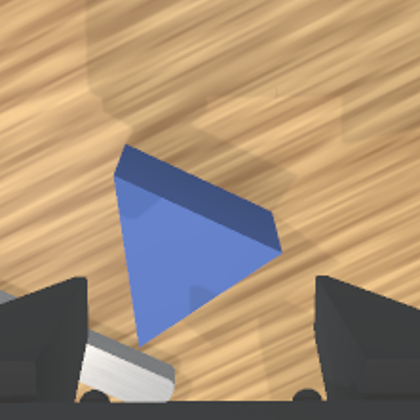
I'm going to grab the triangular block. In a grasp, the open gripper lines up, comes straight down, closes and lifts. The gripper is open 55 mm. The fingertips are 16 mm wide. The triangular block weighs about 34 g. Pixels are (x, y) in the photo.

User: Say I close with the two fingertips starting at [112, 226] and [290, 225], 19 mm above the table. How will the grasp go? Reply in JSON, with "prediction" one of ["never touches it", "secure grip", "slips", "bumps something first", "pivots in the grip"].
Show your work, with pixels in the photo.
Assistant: Way in: clear.
The fingers overlap it by 11 mm from their tips.
Width at the pads: 47 mm
Once gripped, the pads press on it head-on.
Weight: about 34 g
Center of mass: [180, 237], 8 mm horizontally from the middle of where it's gripped
The pads can hold that.
Answer: {"prediction": "secure grip"}
